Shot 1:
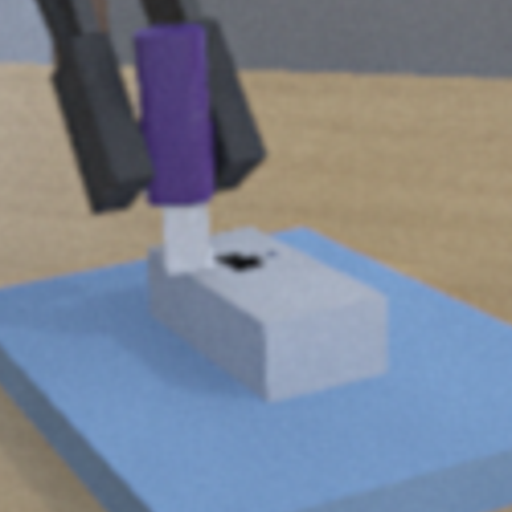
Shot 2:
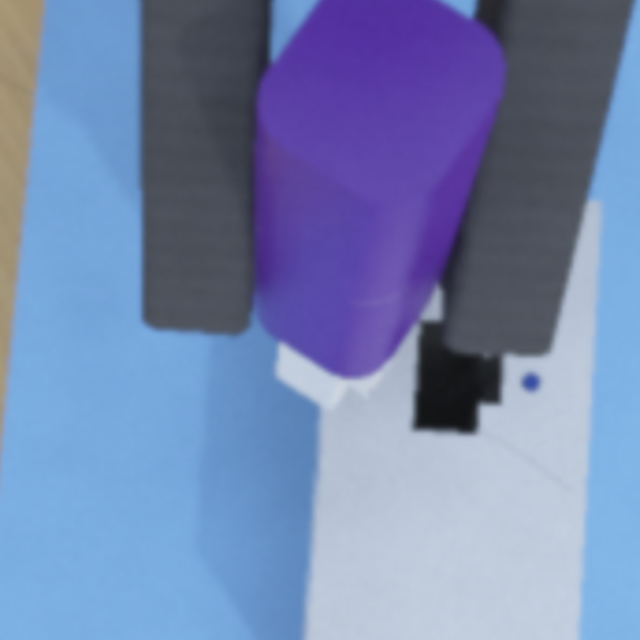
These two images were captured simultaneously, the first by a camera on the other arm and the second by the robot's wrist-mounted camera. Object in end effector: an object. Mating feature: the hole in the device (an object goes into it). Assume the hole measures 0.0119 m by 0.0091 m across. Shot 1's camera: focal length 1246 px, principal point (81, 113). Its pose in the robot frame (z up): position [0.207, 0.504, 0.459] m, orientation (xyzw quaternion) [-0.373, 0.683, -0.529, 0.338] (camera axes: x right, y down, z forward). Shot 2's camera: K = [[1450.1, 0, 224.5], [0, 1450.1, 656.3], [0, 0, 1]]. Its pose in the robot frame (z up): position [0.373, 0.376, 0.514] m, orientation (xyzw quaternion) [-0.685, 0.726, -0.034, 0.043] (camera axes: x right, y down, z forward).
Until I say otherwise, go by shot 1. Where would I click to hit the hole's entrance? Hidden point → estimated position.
(237, 262)
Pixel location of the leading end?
(184, 265)
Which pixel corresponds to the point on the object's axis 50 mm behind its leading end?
(168, 35)
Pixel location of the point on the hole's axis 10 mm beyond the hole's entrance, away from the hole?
(235, 218)
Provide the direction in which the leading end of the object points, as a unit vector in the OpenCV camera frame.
[0.08, 0.98, 0.18]
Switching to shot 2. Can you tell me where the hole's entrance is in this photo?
(448, 377)
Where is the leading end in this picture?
(335, 349)
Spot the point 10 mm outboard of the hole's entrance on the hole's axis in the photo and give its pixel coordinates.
(462, 345)
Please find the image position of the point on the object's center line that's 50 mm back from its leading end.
(380, 93)
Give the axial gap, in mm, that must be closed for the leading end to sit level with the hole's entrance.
0.9 mm
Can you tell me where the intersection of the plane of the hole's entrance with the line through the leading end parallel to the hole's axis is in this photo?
(334, 352)
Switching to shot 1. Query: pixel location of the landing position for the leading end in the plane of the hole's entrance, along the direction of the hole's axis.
(184, 269)
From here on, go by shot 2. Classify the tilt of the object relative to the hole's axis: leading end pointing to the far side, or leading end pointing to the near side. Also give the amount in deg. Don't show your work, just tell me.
Near side, 2°
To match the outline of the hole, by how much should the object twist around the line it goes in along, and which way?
Anticlockwise, 30°.
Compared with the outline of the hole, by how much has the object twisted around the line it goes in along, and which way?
Clockwise, 30°.
